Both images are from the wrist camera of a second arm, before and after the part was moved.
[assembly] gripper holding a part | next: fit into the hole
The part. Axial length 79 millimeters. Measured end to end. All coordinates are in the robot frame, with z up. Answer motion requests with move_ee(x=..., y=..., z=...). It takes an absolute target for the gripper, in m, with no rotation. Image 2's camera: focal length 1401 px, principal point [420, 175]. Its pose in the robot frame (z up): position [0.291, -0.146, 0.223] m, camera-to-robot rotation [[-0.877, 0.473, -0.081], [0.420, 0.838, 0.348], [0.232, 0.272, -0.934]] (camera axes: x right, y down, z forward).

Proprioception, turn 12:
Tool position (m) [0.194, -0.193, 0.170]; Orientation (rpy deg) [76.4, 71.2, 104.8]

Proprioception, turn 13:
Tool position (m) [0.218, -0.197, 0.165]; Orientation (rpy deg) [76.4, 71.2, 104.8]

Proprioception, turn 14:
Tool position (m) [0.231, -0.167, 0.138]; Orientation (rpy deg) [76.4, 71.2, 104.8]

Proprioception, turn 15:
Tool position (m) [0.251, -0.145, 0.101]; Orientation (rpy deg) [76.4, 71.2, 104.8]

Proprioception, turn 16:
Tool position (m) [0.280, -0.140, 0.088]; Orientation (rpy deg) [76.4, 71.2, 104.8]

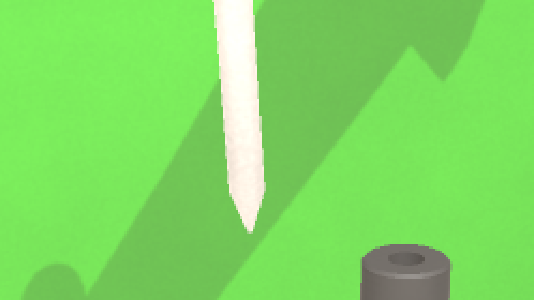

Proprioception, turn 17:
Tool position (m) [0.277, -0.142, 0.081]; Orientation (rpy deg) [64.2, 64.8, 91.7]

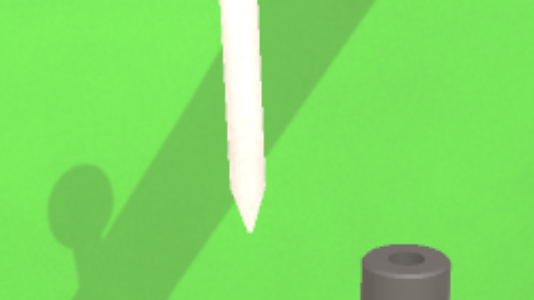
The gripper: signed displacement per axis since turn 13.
[0.059, 0.055, -0.084]
